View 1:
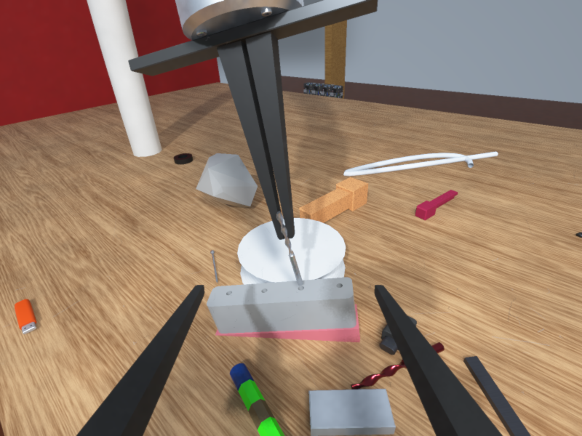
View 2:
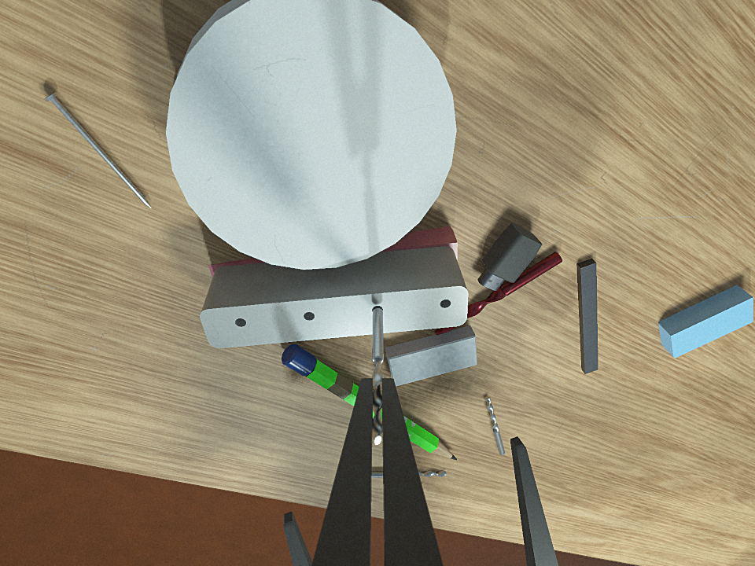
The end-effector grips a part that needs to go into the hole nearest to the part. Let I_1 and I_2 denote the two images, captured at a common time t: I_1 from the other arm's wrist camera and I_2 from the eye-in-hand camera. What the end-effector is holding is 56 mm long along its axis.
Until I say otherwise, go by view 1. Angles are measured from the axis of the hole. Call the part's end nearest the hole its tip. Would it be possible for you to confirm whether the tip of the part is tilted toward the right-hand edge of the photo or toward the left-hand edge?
It is tilted toward the right-hand edge.
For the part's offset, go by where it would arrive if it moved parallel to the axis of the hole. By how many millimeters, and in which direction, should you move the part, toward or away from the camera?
1.3 mm toward the camera
